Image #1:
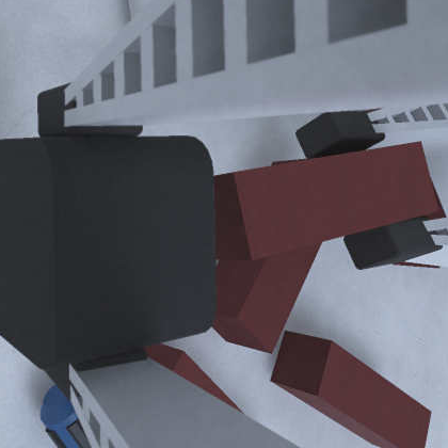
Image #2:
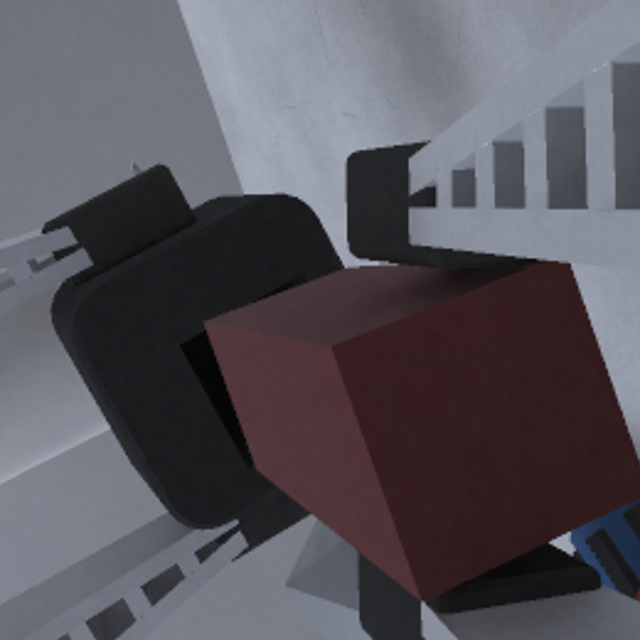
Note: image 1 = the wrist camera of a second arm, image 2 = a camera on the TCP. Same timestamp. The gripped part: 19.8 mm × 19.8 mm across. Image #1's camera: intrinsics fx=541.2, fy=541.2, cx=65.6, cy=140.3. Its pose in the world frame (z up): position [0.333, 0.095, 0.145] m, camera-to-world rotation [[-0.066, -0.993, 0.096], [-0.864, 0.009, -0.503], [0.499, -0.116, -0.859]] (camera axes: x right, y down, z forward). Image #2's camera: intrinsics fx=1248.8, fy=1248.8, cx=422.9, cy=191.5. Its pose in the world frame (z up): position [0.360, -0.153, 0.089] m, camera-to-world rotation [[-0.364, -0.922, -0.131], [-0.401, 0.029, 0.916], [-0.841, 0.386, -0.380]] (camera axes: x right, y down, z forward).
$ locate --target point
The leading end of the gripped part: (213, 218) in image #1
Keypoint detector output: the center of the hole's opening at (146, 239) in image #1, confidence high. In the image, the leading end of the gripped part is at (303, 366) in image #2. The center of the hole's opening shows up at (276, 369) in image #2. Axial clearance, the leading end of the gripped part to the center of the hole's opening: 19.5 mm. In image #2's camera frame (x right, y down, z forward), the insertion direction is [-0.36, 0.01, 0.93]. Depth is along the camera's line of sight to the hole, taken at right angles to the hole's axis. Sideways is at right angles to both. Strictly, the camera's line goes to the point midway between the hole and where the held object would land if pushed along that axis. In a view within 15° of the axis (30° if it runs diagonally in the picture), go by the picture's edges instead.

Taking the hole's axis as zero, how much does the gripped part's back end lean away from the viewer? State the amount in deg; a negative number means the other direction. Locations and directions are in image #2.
-5.0

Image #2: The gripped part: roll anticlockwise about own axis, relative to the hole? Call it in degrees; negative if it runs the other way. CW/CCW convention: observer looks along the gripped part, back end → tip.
-9.5

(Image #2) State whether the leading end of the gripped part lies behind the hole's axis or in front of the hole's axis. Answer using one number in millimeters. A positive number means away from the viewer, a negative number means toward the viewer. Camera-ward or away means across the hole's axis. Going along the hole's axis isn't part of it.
-2.6

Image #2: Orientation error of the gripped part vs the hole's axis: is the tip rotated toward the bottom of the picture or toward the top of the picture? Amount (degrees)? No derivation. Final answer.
down, 1.5°

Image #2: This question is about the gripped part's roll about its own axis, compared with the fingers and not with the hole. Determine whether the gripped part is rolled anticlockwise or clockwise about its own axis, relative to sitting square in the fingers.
anticlockwise
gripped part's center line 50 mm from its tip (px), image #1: (352, 188)
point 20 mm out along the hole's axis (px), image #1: (215, 231)
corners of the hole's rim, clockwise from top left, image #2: (179, 345), (303, 272), (367, 392), (248, 468)
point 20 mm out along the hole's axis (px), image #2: (315, 388)
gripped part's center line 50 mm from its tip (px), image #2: (419, 400)
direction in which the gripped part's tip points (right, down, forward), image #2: [-0.30, 0.07, 0.95]
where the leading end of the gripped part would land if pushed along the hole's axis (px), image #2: (265, 350)
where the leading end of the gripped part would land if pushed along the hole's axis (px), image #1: (146, 225)
